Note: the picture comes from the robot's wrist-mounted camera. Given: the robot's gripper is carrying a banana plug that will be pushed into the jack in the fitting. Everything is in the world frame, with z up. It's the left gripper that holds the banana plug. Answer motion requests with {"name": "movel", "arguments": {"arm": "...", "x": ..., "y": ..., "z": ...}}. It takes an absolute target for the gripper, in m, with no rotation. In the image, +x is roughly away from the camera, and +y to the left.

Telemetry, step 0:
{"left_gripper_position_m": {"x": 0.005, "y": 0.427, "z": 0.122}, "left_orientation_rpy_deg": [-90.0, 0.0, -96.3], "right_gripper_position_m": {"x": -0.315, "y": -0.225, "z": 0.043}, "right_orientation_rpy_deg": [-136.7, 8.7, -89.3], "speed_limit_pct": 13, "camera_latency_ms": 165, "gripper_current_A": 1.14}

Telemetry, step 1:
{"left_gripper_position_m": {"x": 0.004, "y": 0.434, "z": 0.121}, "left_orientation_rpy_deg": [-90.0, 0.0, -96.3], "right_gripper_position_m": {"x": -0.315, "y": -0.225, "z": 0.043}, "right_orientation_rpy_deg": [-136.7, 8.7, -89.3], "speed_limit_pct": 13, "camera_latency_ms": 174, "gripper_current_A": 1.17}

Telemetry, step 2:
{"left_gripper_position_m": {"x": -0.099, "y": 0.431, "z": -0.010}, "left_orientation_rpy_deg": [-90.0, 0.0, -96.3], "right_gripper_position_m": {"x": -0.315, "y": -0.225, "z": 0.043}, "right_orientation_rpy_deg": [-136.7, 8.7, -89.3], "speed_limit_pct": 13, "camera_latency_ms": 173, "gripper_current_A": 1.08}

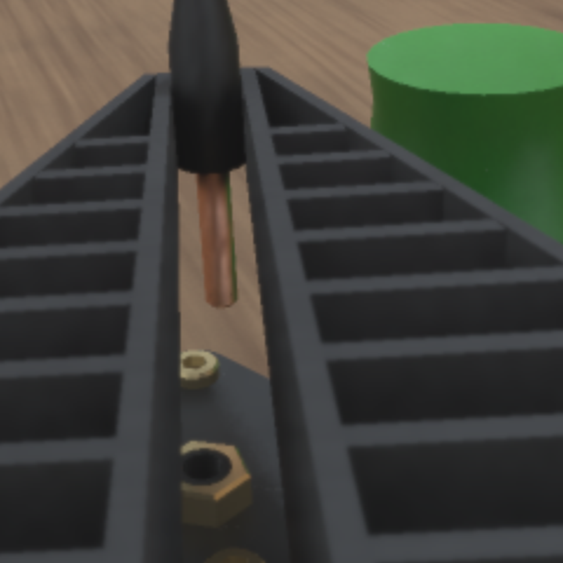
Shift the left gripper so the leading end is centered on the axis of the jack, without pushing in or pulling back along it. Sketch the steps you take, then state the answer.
Now at {"x": -0.099, "y": 0.431, "z": -0.010}
Move by {"x": -0.023, "y": 0.006, "z": 0.000}
x: -0.099 - 0.023 = -0.122
y: 0.431 + 0.006 = 0.437
z: -0.010 + 0.000 = -0.010
So: {"name": "movel", "arguments": {"arm": "left", "x": -0.122, "y": 0.437, "z": -0.010}}

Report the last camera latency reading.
173 ms
